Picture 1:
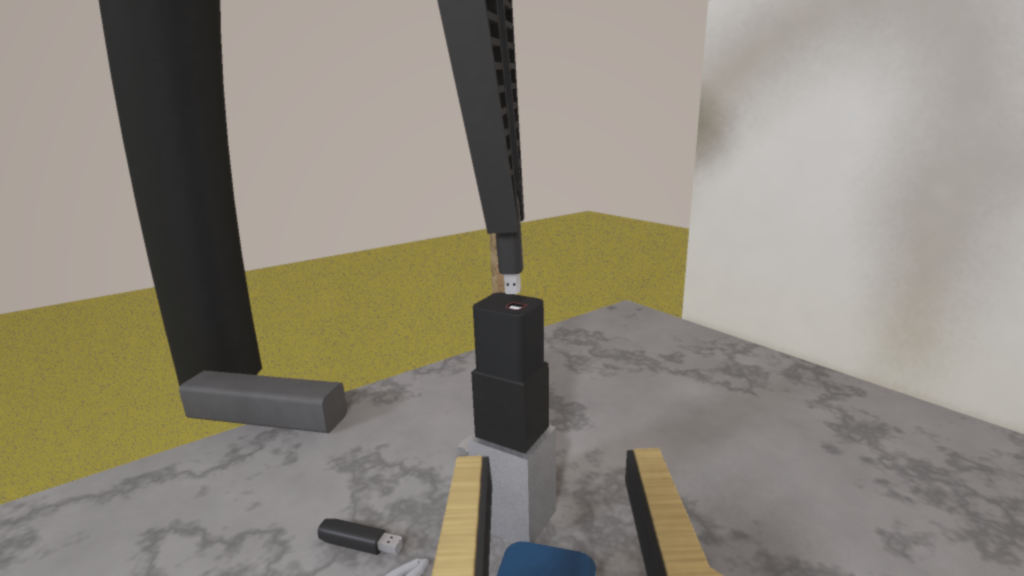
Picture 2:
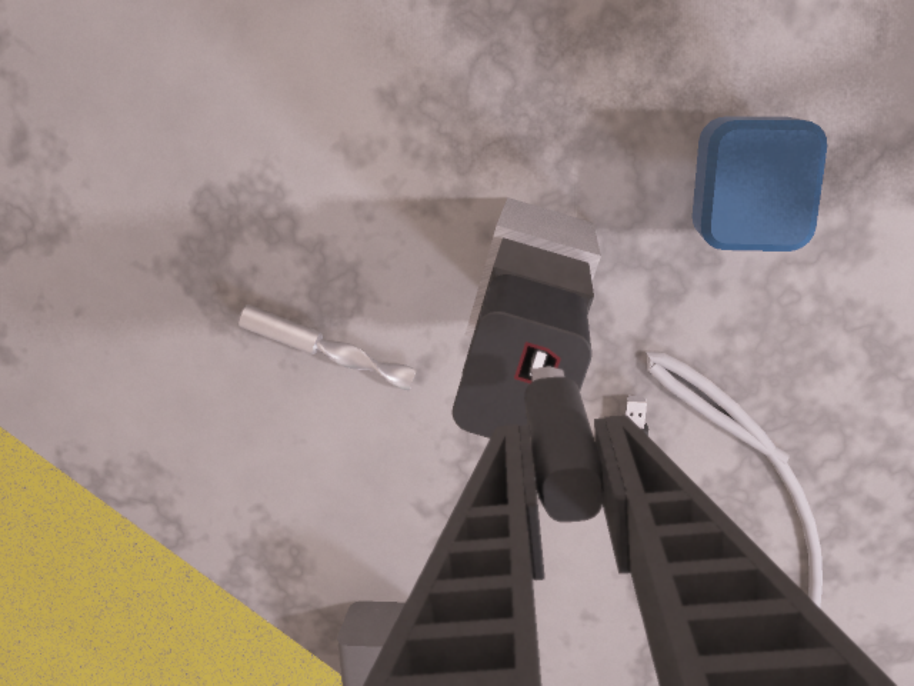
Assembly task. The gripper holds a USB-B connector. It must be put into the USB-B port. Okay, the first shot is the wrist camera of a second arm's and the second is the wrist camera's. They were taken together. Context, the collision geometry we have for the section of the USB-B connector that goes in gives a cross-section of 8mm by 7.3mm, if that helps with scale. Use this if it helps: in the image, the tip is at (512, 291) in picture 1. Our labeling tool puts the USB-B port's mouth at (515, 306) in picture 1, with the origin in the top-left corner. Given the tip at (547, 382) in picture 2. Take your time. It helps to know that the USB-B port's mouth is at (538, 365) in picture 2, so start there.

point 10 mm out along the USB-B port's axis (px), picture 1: (515, 288)
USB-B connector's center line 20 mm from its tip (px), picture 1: (510, 256)
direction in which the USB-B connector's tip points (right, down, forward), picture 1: [0.07, 0.91, 0.40]
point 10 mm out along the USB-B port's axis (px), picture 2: (537, 380)
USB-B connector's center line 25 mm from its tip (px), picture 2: (557, 427)
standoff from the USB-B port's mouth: 9.2 mm
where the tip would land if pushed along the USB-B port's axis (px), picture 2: (548, 368)
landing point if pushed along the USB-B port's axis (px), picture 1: (513, 307)
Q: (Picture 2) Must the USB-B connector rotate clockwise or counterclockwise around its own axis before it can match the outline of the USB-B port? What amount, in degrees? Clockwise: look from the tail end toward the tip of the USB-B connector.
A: 22° clockwise
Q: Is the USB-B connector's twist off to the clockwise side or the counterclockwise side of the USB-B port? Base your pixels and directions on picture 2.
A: counterclockwise
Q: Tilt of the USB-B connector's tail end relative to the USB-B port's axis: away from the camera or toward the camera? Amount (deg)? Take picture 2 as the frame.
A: 1° away
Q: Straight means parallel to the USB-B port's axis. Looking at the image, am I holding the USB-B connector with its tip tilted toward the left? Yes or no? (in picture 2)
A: Yes
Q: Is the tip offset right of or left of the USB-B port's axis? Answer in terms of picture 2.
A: right
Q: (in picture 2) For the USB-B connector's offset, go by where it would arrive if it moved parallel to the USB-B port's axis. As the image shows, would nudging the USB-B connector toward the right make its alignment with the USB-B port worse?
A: Yes
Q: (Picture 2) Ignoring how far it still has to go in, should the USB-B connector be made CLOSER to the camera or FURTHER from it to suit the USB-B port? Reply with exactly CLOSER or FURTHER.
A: CLOSER
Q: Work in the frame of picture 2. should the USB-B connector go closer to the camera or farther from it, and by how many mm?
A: closer to the camera, 0.6 mm
